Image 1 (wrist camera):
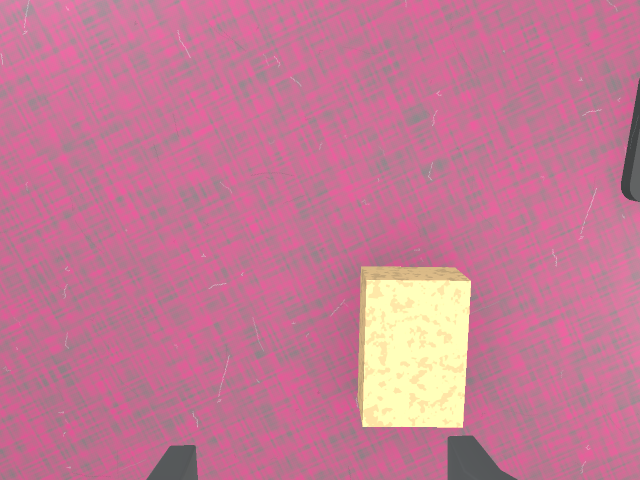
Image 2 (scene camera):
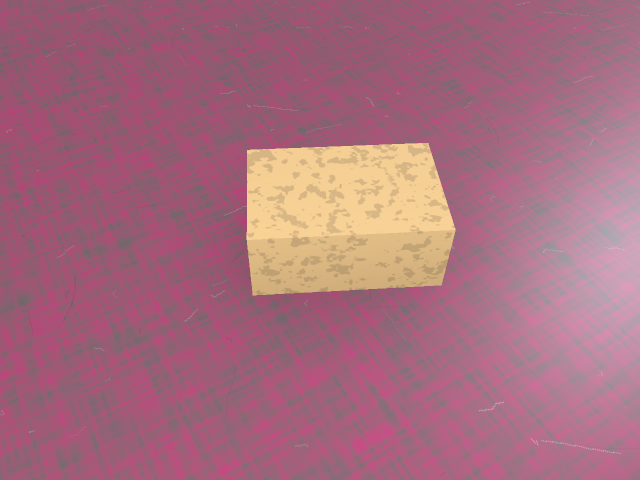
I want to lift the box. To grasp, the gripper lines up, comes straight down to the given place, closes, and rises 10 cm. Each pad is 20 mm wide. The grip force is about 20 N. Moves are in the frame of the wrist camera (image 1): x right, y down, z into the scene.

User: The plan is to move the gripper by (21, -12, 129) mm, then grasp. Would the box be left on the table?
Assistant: Yes

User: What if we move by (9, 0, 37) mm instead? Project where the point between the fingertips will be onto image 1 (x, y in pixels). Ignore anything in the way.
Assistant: (349, 429)

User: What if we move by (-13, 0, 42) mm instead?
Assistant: (284, 424)
